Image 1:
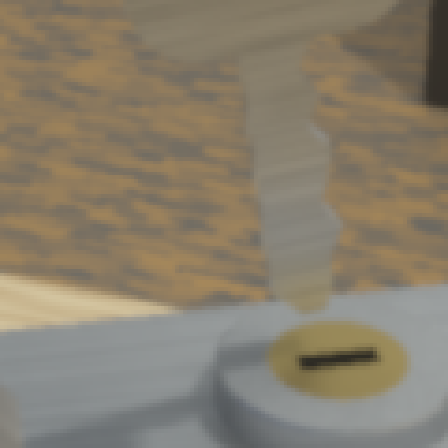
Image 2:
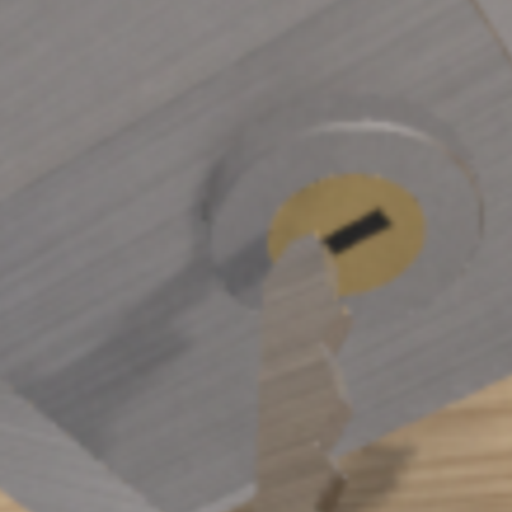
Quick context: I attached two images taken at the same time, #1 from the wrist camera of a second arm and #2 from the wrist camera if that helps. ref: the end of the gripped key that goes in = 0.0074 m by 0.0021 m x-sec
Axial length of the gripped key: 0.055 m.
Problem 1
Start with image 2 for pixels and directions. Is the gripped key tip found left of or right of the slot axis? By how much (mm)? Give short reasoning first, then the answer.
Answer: Tip at [309, 244], slot at [347, 236]
Gap along the axis ≈ 3.6 mm
Pushed straight in, it lands at [305, 215]
Its miss has a component of 37.8 px left
Scale that way ≈ 12.01 px/mm
Offset = 37.8 / 12.01 = 3.1 mm
Answer: 3.1 mm left

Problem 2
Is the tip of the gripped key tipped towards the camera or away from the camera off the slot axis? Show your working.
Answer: Tip at [309, 244]
20 mm back along its center line: [306, 448]
If it were straight, that would be at [338, 428]
The difference has a component of 16.4 px away from the camera
At about 9.0 px/mm, that's 16.4 / 9.0 = 1.8 mm
Its back end leans asin(1.8 / 20) = 5° that way, so its tip points towards the camera
Answer: Towards

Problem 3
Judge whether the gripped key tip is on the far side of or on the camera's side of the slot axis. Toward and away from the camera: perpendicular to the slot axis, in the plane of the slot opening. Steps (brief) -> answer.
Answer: Image 2: tip at [309, 244], slot at [347, 236]
Image 1: tip at [311, 305], slot at [338, 359]
Let g be the gap along the axis, d the offset away from image 2's camera, and s the offset to the right in image 2
s ≈ -3.1 mm
In image 2 it looks 0.0 mm out along the axis: 0.67 g + 0.74 d + 0.01 s = 0.0
In image 1 it looks 4.9 mm out along the axis: 0.83 g - 0.55 d - 0.07 s = 4.9
Solving: g = 3.5 mm, d = -3.2 mm
Answer: Camera's side

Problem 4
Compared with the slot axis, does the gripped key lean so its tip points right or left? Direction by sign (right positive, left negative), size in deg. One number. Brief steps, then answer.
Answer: Tip at [309, 244]
20 mm back along its center line: [306, 448]
If it were straight, that would be at [338, 428]
The difference has a component of 34.9 px left
At about 13.8 px/mm, that's 34.9 / 13.8 = 2.5 mm
Its back end leans asin(2.5 / 20) = 7° that way, so its tip points right
Answer: 7
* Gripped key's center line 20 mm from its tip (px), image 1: [289, 126]
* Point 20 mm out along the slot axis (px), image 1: [348, 172]
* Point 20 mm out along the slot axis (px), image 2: [379, 413]
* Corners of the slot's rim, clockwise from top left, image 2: [300, 249], [379, 206], [393, 224], [315, 266]
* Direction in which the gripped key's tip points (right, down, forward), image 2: [0.01, -0.81, 0.59]
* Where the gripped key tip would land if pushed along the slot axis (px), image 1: [310, 337]
